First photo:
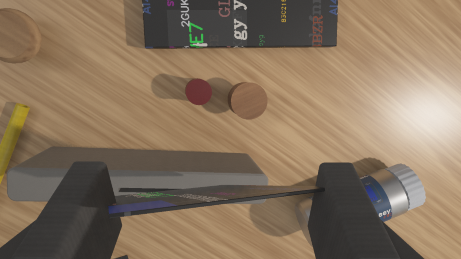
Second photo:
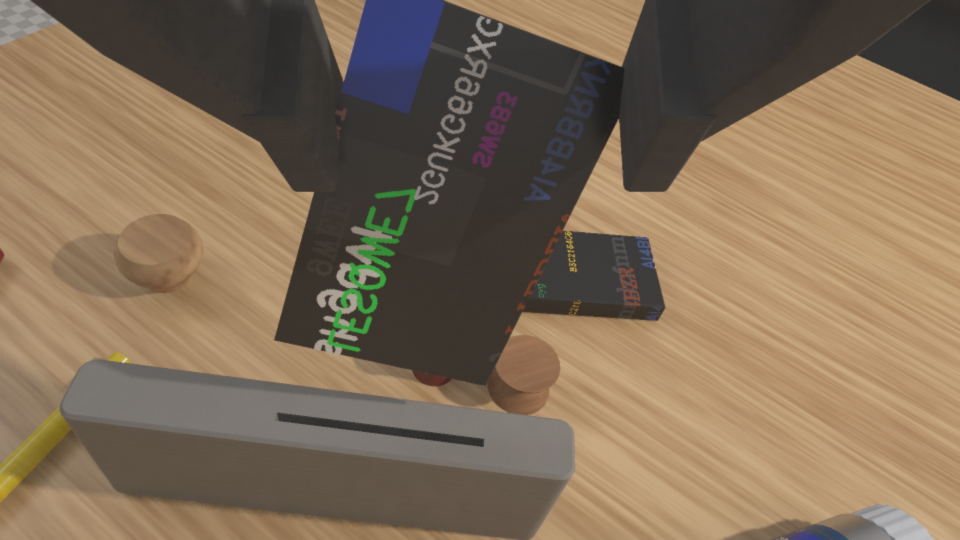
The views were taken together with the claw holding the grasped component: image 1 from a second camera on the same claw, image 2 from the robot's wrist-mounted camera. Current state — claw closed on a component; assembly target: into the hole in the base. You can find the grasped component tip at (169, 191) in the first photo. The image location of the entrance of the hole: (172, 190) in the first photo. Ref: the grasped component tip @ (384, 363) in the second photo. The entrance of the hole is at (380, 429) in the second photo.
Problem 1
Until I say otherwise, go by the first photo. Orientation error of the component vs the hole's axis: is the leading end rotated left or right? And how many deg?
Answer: left, 11°

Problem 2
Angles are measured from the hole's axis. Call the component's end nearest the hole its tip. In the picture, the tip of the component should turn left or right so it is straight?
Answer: right

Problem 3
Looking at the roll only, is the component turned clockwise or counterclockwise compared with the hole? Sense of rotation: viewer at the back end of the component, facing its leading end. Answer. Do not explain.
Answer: counterclockwise

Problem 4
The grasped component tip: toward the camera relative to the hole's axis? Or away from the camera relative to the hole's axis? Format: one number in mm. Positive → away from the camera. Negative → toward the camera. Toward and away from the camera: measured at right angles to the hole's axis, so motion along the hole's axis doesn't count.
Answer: -7.4

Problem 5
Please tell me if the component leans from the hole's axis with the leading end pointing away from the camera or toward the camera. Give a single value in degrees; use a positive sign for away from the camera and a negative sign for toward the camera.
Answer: 19

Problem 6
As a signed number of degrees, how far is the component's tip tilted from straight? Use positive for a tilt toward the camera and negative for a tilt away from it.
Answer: -19°
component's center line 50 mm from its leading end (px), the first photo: (196, 194)
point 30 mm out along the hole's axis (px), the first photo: (170, 214)
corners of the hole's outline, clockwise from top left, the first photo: (118, 187), (223, 189), (223, 193), (118, 192)
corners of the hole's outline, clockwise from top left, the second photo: (276, 412), (484, 438), (483, 447), (274, 420)
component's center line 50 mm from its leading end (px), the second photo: (450, 192)
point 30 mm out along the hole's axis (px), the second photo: (385, 371)
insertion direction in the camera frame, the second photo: [-0.14, 0.63, 0.76]
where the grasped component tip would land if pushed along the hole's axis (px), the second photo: (381, 404)
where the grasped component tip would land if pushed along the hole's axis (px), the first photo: (170, 177)
